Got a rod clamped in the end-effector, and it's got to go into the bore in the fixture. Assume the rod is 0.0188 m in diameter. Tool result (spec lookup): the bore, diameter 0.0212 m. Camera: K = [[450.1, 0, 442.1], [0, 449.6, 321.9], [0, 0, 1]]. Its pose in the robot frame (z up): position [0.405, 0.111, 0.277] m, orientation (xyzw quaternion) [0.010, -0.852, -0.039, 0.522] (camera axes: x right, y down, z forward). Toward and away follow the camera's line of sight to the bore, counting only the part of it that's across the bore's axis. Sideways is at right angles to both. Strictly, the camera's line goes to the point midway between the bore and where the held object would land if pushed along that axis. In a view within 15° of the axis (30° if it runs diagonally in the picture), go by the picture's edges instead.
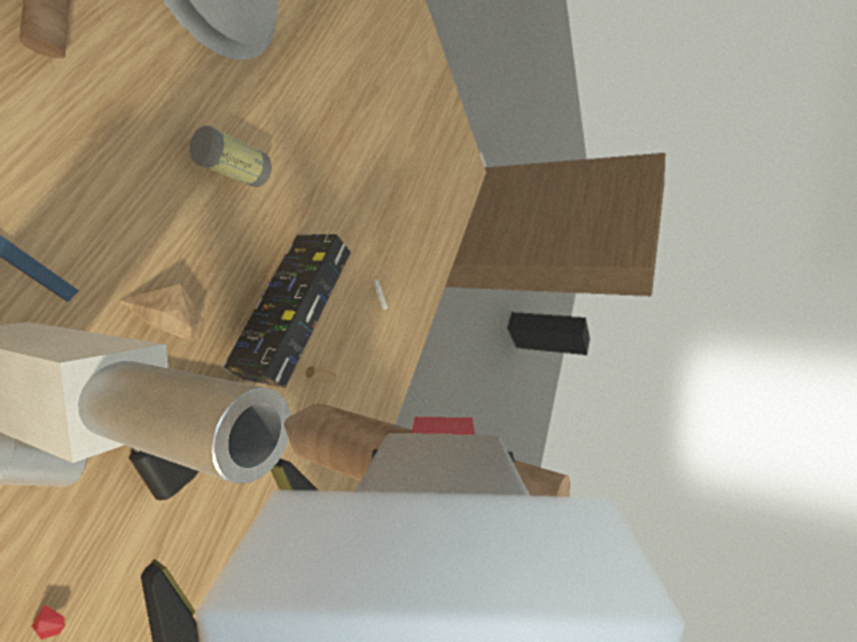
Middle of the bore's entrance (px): (256, 435)
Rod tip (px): (289, 422)
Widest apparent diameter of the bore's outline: 68 px
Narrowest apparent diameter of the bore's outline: 48 px
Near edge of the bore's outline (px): (231, 429)
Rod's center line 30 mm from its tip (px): (356, 445)
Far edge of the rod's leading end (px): (294, 424)
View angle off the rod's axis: 46°
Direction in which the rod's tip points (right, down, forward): [-0.87, -0.13, 0.48]
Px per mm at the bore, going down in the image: 3.2
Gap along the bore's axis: 3.2 mm
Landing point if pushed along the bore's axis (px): (282, 421)
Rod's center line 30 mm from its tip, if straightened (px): (358, 439)

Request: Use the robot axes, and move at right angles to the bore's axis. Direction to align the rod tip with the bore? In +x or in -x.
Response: +x

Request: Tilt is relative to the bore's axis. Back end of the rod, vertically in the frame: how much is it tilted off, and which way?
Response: 4°, down

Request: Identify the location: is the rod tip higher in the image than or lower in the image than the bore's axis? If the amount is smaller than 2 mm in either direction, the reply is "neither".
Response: Higher

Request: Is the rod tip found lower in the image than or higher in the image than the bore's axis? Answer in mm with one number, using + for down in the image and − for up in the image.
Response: -6.6

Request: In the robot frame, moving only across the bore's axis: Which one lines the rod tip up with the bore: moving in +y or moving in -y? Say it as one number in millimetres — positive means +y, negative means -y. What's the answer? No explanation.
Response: 2.2

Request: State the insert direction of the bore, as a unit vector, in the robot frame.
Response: [0.00, 0.00, -1.00]

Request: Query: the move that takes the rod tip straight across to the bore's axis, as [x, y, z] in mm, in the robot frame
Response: [11.3, 2.2, 0.0]

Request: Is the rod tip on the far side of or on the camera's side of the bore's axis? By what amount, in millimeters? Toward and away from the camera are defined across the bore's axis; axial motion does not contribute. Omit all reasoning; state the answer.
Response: Far side, 9.5 mm

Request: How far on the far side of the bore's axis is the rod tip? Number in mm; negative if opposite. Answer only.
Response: 9.5

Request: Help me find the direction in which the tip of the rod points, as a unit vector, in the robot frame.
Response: [-0.04, -0.05, -1.00]
